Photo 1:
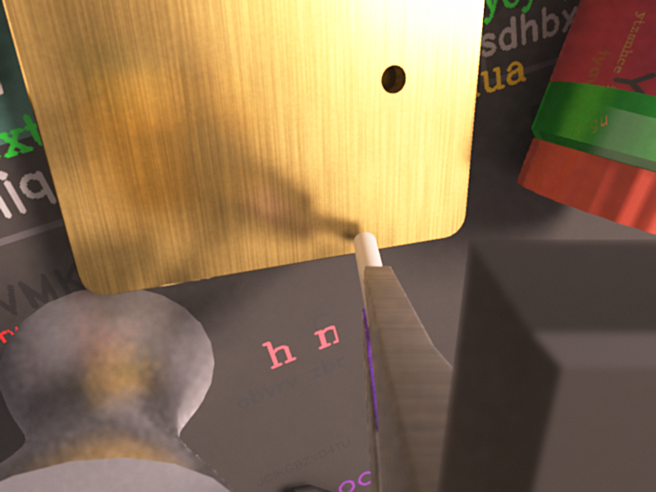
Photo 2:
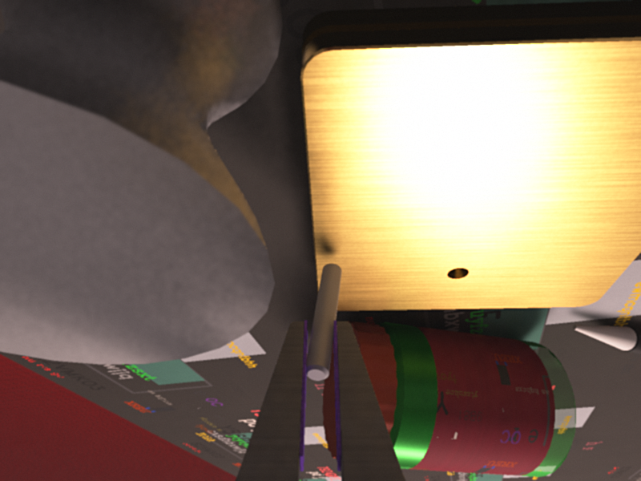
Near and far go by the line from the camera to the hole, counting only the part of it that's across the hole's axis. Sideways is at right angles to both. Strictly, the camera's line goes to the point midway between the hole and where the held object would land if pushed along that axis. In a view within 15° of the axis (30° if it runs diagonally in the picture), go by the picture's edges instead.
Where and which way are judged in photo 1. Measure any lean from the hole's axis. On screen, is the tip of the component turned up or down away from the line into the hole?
up

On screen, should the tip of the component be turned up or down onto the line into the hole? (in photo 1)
down

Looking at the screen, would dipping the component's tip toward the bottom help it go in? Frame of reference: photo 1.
Yes

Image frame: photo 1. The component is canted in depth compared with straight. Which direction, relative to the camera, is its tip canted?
Away from the camera

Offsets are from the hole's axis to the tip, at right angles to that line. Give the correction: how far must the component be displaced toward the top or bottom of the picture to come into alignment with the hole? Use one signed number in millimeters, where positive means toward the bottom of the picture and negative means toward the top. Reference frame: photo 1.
-35 mm

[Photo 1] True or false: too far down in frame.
True

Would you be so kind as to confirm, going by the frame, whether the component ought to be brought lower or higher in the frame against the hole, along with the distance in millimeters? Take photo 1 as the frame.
Higher, 35 mm
